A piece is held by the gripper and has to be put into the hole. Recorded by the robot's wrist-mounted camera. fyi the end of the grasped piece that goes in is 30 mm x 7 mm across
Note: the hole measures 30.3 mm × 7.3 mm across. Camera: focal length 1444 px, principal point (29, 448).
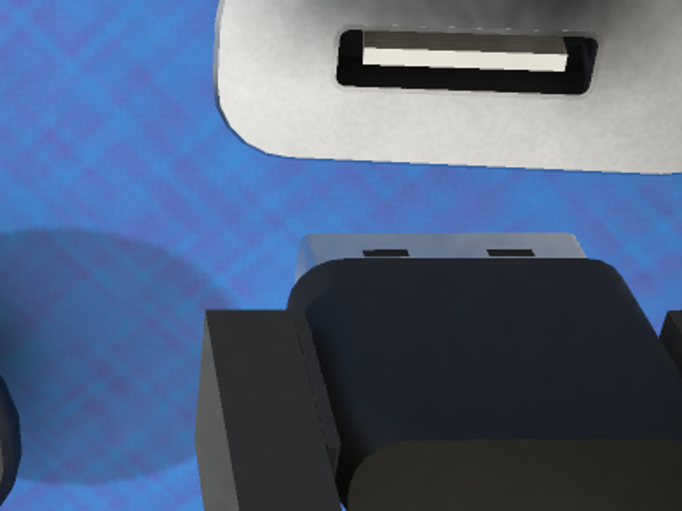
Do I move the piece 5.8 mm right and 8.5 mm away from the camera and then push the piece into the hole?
No. That move goes the wrong way. Swing the piece's tail end 9.5 degrees left and 2.9 degrees towards the camera, pivoting on its leading end. Move the piece 5.8 mm right and 8.5 mm towards the camera. Then push it straight in.
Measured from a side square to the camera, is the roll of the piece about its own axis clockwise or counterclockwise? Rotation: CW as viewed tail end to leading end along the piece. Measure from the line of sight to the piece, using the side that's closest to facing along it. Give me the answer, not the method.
Clockwise
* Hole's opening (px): (464, 62)
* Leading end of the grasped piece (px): (433, 260)
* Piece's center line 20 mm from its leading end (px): (477, 365)
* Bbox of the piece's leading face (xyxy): [293, 231, 578, 287]
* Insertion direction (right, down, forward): [0.17, -0.61, 0.77]
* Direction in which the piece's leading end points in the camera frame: [0.00, -0.62, 0.78]
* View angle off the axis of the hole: 23.4 degrees
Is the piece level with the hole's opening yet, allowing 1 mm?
No
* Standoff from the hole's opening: 31.5 mm
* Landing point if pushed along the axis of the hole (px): (423, 134)
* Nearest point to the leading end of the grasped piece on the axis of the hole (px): (481, 182)
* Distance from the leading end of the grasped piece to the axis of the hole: 10.3 mm
